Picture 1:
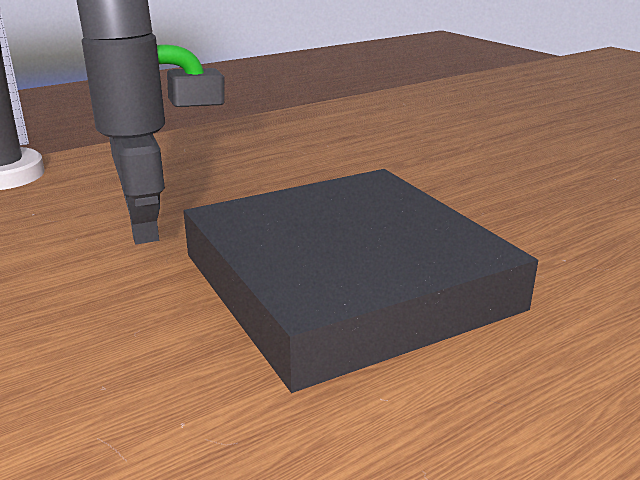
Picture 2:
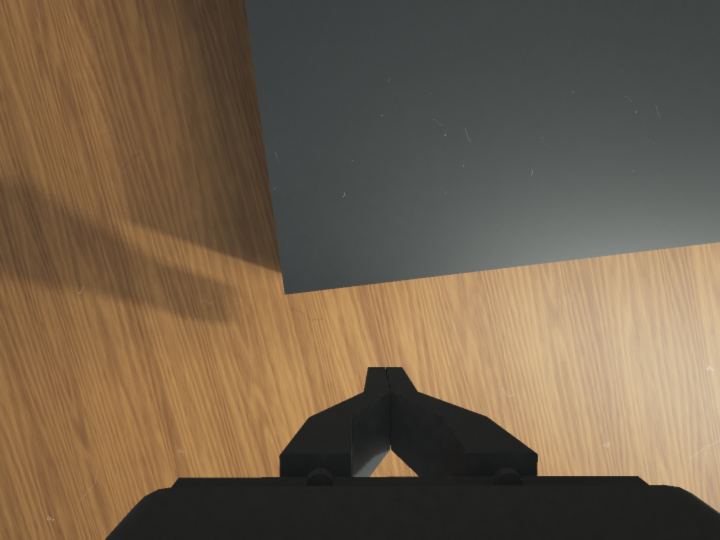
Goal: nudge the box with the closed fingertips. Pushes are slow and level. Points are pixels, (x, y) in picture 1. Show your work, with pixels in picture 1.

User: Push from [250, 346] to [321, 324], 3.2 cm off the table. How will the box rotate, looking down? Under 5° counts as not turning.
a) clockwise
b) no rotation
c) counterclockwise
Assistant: Center of mass: [347, 257]
Looking along the push, its line passes 8.7 cm right of the center of mass.
Pushing on the right turns it counterclockwise.
Answer: c
